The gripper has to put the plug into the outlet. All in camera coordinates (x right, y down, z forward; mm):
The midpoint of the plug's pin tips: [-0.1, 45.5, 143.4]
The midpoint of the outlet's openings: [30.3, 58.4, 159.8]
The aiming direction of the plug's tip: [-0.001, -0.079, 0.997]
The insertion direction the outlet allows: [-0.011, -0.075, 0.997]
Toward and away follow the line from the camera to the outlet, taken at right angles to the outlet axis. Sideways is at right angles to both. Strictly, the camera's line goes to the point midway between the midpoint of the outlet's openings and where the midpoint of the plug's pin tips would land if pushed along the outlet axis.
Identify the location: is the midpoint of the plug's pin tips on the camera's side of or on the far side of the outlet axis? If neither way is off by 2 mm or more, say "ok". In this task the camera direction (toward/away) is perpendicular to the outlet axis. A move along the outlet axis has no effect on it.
camera's side
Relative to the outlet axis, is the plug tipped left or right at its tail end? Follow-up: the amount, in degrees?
1 degree left
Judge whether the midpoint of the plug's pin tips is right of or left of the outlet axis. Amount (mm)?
26.0 mm left
